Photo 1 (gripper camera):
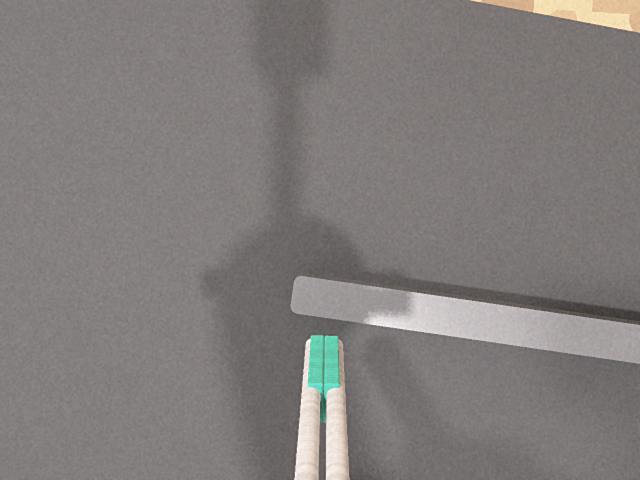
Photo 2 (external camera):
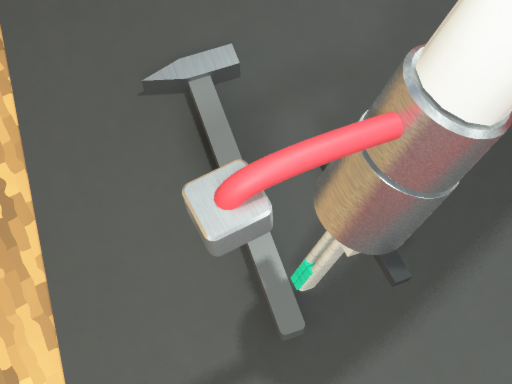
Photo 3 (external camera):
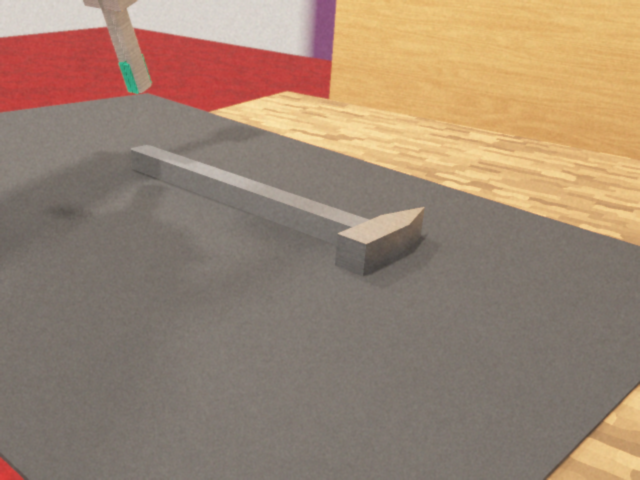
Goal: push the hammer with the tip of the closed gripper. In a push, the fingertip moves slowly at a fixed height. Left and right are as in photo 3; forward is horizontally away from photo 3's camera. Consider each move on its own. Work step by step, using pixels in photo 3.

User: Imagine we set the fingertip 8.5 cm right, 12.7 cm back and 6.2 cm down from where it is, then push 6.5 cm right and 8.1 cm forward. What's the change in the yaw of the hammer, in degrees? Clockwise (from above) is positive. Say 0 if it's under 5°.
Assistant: Center of mass: (357, 232)
Path: (229, 228) to (325, 195)
Looking along the push, its line passes 6.4 cm left of the center of mass.
Pushing on the left turns it clockwise.
Answer: 39

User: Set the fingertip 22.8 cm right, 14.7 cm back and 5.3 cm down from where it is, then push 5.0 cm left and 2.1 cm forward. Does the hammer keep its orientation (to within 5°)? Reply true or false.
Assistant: Center of mass: (357, 232)
Path: (450, 241) to (369, 224)
Looking along the push, its line passes 0.1 cm right of the center of mass.
That leaves almost no lever to turn it.
Answer: true

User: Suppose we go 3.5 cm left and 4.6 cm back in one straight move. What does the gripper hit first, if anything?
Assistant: Path of the gripper's tip: (140, 87) to (78, 96)
Height above the table: 7.1 cm to 7.1 cm
Nothing is in the way.
Answer: Nothing
